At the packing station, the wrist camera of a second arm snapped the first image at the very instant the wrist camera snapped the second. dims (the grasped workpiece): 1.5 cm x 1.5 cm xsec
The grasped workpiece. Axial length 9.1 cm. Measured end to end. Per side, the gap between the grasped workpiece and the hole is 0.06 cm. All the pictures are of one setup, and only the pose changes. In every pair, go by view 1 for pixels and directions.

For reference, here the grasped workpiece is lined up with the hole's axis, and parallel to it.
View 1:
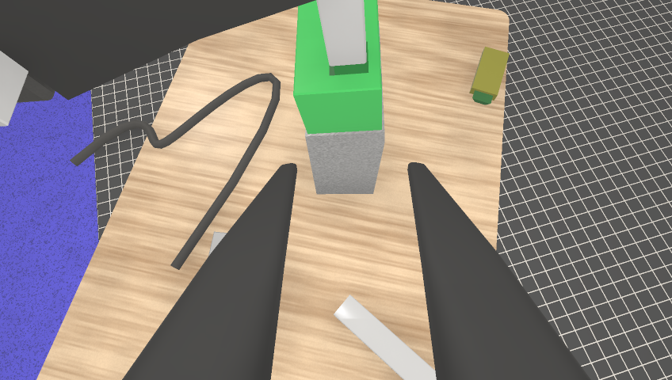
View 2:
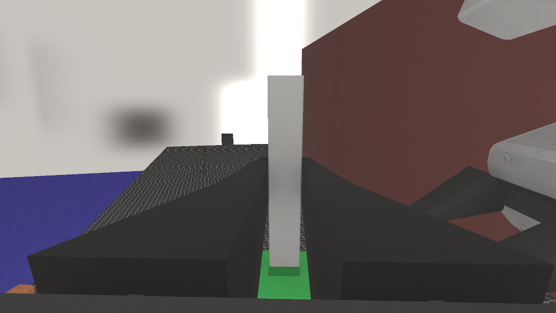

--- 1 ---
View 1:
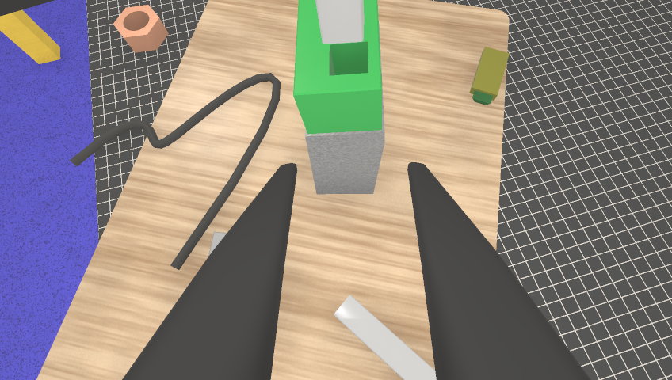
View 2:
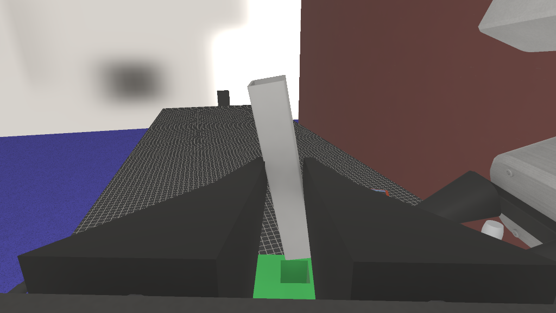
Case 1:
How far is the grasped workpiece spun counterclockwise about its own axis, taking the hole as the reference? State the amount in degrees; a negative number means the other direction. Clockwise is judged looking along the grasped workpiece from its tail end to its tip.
-2

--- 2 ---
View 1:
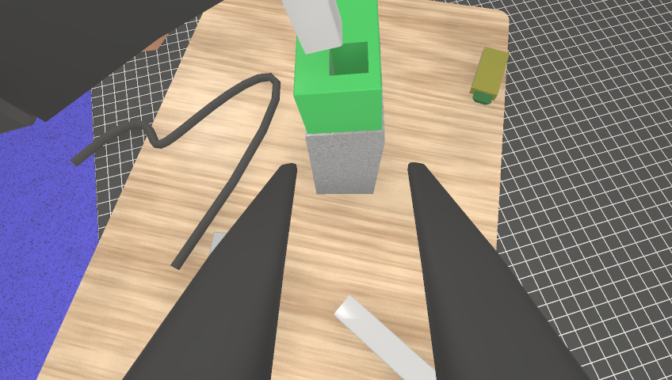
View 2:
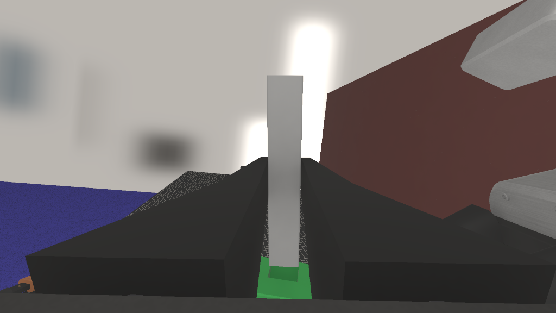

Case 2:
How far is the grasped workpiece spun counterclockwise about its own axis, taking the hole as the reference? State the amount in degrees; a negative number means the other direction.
2
